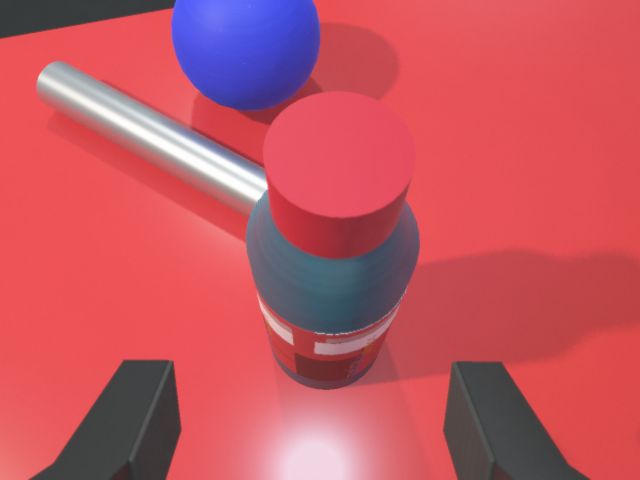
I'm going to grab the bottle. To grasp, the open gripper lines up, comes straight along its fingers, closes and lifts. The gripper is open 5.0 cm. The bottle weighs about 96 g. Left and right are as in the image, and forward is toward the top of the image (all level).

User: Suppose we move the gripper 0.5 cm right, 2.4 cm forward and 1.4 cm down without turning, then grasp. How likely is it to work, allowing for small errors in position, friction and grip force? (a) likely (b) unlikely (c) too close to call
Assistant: b

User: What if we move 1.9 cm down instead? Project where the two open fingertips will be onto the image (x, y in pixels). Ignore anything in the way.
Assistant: [197, 411] and [427, 412]

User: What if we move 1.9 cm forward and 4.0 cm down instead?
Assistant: [219, 351] and [406, 352]

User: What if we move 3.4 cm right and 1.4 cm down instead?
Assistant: [357, 409] and [594, 409]

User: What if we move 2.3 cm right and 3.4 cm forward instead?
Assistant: [302, 232] and [535, 234]
